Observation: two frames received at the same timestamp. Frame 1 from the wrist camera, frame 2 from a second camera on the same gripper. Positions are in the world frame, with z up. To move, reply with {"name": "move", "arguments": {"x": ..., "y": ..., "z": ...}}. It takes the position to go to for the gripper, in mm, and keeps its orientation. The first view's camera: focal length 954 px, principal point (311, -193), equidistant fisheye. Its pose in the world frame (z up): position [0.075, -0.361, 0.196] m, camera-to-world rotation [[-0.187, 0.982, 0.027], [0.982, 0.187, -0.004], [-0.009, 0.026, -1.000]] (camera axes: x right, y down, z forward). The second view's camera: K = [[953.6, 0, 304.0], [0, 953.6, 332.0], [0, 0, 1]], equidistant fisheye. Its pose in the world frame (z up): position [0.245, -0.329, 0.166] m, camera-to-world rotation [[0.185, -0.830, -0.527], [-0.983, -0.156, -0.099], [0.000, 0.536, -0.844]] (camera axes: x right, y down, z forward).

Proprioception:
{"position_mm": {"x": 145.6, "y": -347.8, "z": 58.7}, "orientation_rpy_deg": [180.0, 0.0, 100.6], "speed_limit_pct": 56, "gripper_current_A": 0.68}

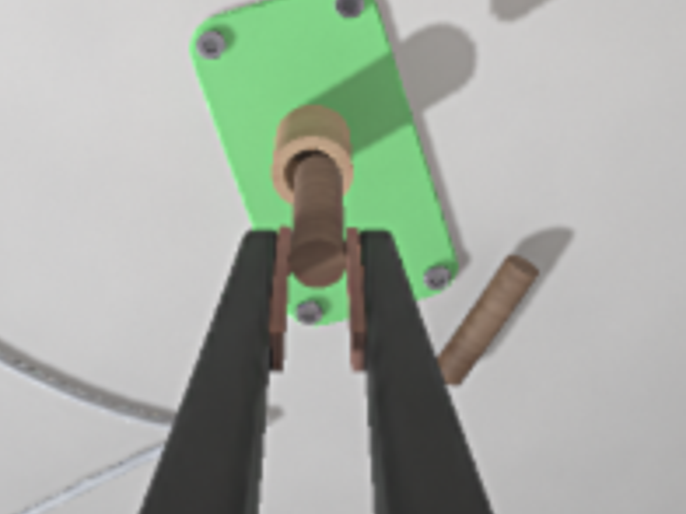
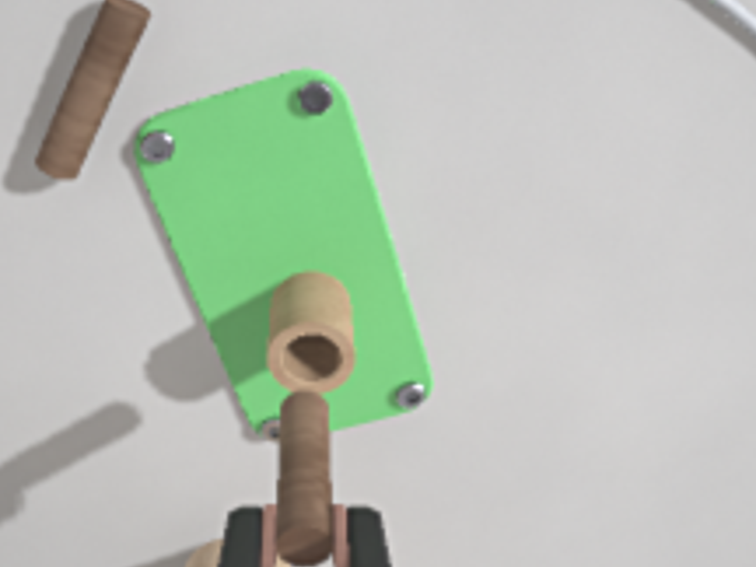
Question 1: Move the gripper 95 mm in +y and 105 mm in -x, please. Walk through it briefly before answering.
Now at {"x": 145.6, "y": -347.8, "z": 58.7}
Move by {"x": -105.0, "y": 95.0, "z": 0.0}
x: 145.6 - 105.0 = 40.6
y: -347.8 + 95.0 = -252.8
z: 58.7 + 0.0 = 58.7
So: {"name": "move", "arguments": {"x": 40.6, "y": -252.8, "z": 58.7}}
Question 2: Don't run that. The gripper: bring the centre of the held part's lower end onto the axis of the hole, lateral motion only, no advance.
{"name": "move", "arguments": {"x": 149.6, "y": -348.3, "z": 58.7}}
